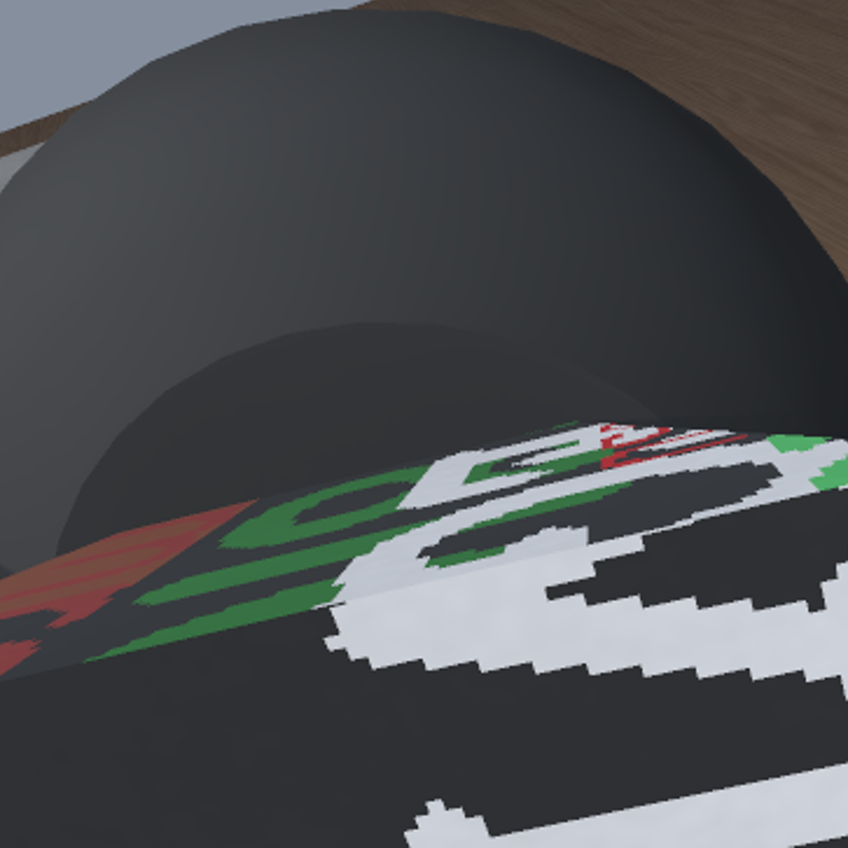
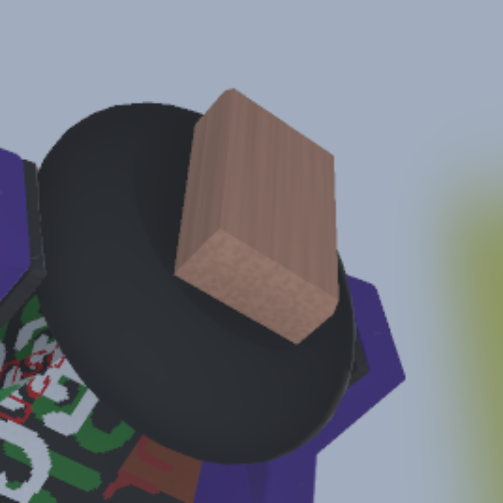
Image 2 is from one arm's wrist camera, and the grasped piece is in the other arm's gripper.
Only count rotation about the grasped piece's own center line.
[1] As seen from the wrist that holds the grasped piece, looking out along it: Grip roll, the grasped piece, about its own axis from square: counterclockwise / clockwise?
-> Counterclockwise

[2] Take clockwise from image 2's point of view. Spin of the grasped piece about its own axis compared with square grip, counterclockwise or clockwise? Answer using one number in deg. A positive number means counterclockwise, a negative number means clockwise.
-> -16

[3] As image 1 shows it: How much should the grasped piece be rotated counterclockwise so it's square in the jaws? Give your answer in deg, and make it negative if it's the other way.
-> -16

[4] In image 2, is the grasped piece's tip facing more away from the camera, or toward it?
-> Toward

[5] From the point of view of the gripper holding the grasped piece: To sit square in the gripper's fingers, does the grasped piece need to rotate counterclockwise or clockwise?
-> Clockwise
